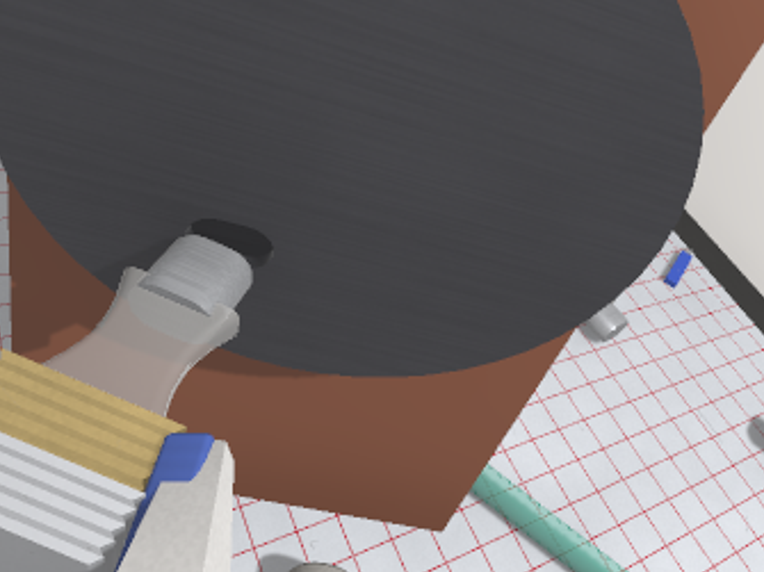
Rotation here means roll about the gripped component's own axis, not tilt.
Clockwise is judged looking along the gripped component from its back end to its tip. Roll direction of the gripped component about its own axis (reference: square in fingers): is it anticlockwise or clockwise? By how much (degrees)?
21° clockwise
